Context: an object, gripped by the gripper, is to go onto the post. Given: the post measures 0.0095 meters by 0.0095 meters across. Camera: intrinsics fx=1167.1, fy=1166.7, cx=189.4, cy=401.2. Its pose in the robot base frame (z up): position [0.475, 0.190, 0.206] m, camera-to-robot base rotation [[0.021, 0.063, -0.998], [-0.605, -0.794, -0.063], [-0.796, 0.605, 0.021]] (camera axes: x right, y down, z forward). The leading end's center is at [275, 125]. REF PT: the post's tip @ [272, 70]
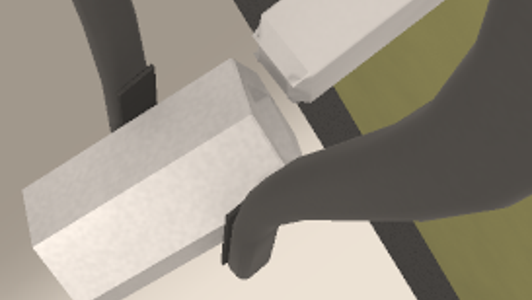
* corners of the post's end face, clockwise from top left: [251, 32], [293, 84], [292, 106], [253, 57]
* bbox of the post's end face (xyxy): [251, 32, 293, 106]
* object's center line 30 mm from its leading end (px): [74, 245]
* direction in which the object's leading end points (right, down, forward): [0.83, -0.43, -0.35]
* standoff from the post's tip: 3.1 mm
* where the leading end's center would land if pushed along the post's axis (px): [296, 109]
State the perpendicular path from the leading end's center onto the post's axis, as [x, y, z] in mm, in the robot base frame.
[2.5, 5.0, 0.0]
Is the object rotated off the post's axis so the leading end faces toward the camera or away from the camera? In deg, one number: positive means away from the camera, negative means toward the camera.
-21
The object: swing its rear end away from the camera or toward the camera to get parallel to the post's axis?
toward
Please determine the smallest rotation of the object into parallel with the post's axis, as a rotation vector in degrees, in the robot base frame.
[8, 20, 0]
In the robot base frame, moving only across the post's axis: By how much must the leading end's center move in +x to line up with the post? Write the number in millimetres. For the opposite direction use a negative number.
2.5
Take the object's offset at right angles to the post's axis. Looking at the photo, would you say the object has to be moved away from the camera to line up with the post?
No
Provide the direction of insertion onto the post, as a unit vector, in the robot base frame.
[0.00, 0.00, -1.00]
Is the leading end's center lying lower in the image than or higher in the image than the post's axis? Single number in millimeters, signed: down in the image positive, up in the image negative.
5.2
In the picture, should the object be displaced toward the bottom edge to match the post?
No
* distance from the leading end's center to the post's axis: 5.6 mm
